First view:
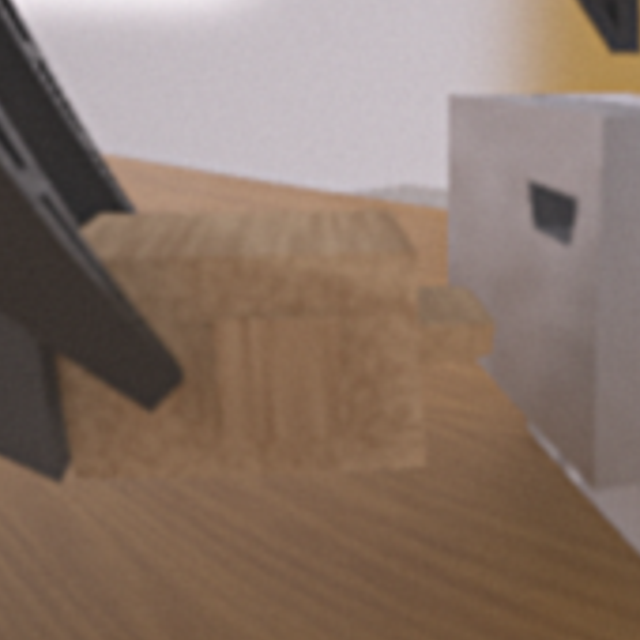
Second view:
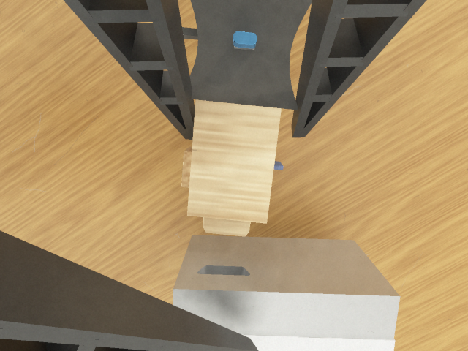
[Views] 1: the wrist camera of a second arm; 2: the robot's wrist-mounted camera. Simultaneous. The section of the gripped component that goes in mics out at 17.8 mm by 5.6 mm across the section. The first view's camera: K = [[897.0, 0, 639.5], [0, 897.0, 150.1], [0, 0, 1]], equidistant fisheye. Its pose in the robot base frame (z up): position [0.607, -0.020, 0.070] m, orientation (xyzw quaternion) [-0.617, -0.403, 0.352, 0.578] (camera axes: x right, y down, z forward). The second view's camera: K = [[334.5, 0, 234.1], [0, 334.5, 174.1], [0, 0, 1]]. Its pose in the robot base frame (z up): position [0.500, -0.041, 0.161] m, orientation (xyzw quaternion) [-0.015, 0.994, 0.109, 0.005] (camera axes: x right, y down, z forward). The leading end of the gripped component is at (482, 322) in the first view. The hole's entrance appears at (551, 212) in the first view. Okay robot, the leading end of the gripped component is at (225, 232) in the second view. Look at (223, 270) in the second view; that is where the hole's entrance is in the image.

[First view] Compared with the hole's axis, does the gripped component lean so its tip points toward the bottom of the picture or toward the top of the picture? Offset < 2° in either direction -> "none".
none
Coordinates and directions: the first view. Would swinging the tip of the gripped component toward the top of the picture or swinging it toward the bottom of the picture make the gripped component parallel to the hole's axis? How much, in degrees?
0°
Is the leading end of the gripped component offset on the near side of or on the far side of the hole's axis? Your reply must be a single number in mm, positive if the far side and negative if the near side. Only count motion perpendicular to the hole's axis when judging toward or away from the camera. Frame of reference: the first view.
3.0
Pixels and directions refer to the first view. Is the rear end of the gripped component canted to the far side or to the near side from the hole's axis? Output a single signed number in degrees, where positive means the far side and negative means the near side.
4
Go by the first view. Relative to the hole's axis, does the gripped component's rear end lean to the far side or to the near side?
far side
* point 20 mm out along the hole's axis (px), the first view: (390, 218)
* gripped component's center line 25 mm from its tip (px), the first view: (277, 331)
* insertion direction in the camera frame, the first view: [0.90, -0.01, 0.43]
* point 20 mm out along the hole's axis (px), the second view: (225, 216)
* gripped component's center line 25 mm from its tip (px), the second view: (232, 169)
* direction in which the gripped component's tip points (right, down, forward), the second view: [-0.10, 0.97, 0.21]
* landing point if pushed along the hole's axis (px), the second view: (225, 253)
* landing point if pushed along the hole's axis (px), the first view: (549, 317)
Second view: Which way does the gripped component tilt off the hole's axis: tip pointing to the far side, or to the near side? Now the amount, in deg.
0°
